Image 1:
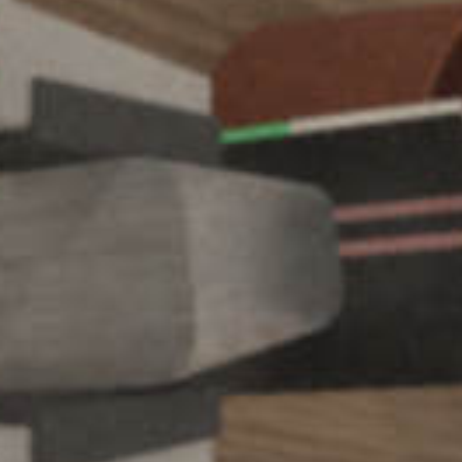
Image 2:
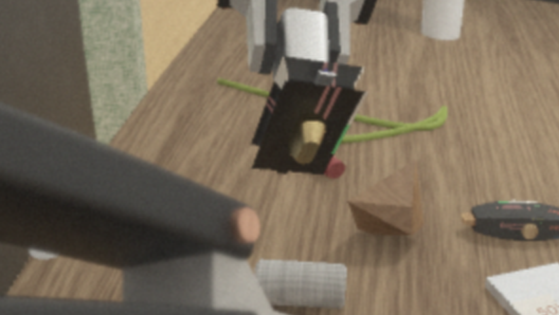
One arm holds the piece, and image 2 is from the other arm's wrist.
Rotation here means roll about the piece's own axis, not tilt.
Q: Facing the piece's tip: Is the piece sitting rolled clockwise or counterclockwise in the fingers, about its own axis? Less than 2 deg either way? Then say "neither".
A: Clockwise
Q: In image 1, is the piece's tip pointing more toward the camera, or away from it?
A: Away
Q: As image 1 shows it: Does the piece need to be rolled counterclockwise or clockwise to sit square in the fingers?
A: Clockwise
